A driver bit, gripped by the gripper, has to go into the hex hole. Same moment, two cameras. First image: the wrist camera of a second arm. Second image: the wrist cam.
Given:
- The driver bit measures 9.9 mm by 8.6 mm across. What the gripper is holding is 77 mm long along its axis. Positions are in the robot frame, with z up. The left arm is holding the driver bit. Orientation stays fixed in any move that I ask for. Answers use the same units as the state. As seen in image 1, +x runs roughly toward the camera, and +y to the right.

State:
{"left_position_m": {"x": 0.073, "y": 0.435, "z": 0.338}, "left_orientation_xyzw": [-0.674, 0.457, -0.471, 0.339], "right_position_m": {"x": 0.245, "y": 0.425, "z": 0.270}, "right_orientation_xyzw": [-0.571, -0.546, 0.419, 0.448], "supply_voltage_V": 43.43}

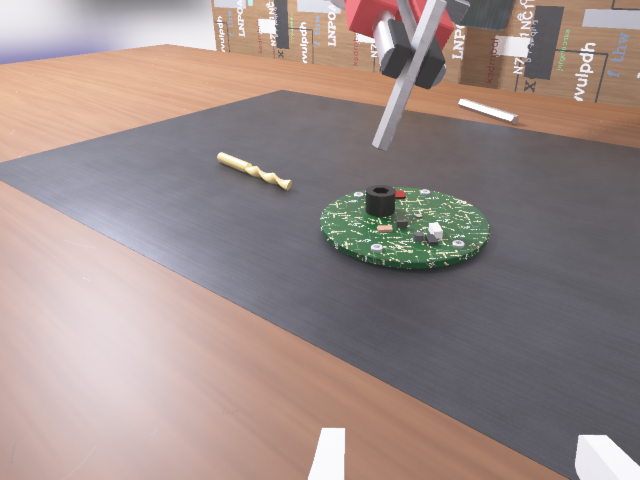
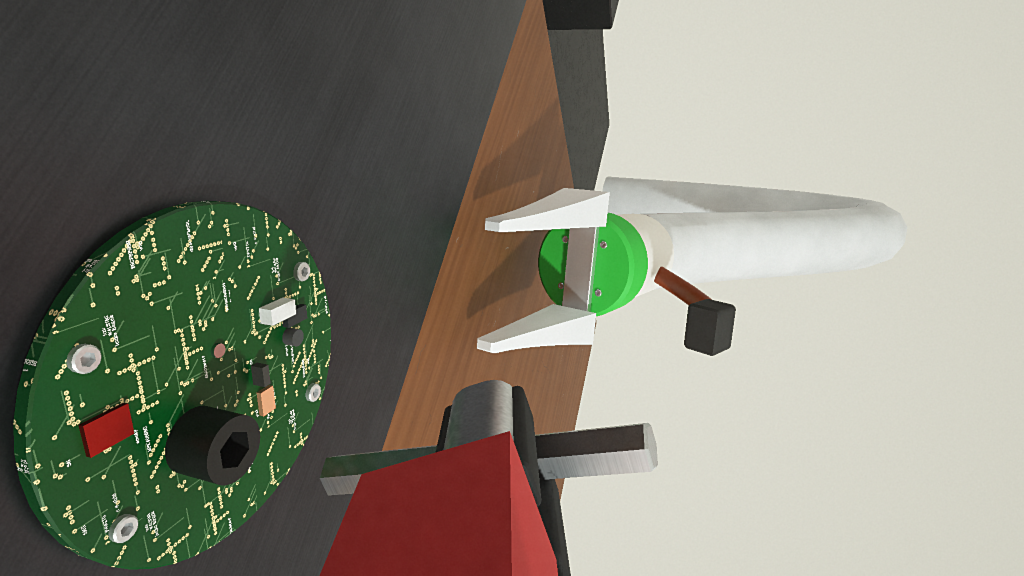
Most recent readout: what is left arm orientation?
[-0.674, 0.457, -0.471, 0.339]
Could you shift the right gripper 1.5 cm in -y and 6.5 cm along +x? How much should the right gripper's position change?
{"x": 0.065, "y": -0.015, "z": 0.000}
